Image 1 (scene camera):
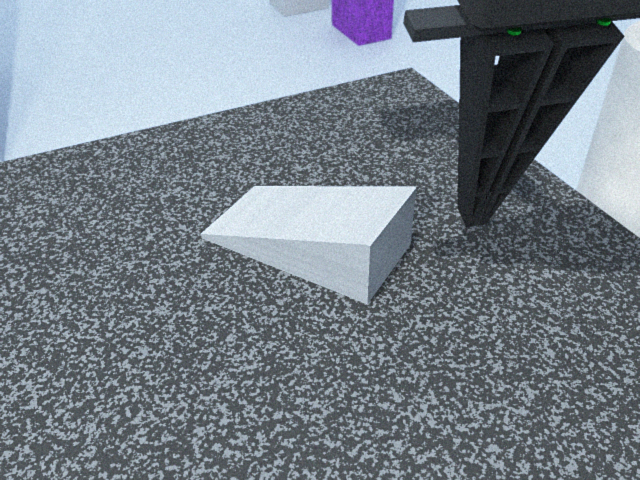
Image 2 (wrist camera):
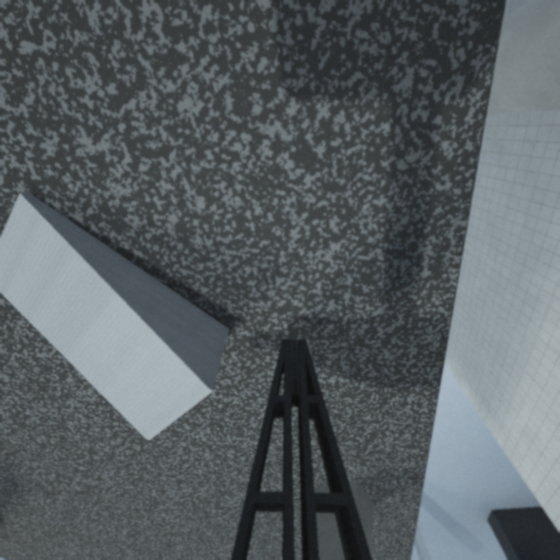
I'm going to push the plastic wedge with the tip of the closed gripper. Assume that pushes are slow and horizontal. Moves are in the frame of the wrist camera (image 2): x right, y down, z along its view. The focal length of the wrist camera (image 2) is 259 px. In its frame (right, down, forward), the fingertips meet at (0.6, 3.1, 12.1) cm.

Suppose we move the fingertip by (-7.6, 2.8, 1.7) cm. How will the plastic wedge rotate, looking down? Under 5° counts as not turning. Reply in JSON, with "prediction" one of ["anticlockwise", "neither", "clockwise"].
{"prediction": "clockwise"}
